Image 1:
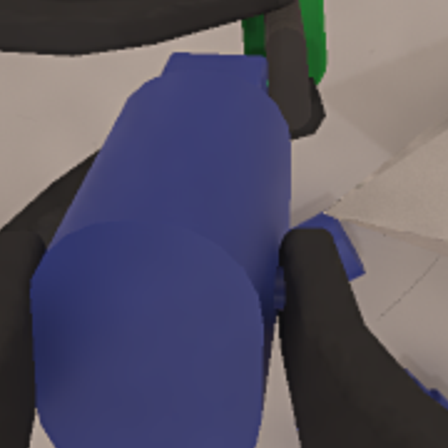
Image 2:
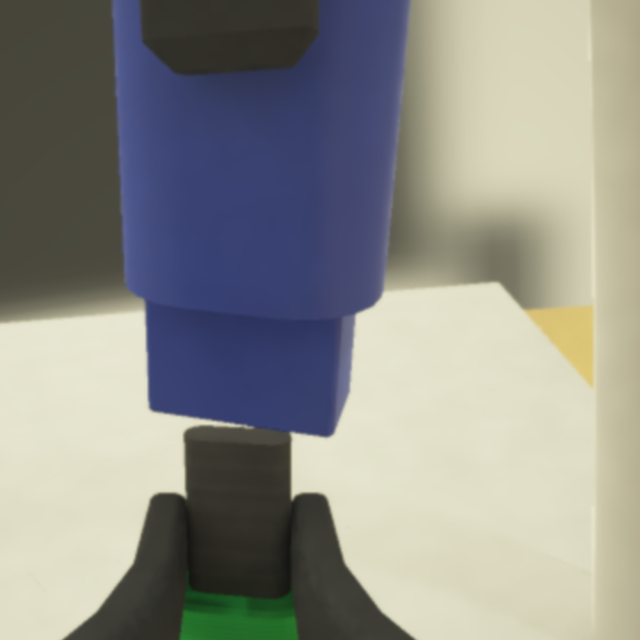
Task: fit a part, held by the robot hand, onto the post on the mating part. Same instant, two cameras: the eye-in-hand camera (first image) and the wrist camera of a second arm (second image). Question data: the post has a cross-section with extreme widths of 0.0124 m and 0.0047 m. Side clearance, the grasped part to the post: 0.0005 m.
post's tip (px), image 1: [288, 79]
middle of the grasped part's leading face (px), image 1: [218, 131]
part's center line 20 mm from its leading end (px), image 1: [191, 216]
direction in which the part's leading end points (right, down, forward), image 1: [0.15, -0.34, 0.93]
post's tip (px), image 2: [237, 434]
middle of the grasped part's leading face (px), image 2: [251, 402]
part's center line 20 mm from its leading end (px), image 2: [256, 203]
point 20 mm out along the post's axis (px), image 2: [234, 259]
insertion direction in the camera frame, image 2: [0.01, 0.95, 0.32]
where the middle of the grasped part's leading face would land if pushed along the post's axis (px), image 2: [251, 466]
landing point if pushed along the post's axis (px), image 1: [220, 110]

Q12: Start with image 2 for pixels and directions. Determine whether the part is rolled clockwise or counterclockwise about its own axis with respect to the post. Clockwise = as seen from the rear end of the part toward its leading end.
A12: clockwise

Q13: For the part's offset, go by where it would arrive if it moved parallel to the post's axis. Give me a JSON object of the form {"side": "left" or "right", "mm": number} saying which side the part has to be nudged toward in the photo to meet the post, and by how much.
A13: {"side": "left", "mm": 1.5}

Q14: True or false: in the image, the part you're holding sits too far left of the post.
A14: False

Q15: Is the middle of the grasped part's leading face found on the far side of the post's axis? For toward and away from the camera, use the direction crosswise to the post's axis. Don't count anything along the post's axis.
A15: no

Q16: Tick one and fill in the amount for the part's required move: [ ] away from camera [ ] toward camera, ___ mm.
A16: Away from camera, 8.6 mm

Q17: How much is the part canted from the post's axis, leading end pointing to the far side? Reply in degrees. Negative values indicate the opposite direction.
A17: 6

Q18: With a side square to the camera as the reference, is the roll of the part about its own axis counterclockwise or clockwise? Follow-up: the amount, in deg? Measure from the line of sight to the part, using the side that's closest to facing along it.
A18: 14° clockwise

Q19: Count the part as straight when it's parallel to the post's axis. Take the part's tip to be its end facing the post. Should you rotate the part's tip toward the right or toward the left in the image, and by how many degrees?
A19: Toward the right, 2°
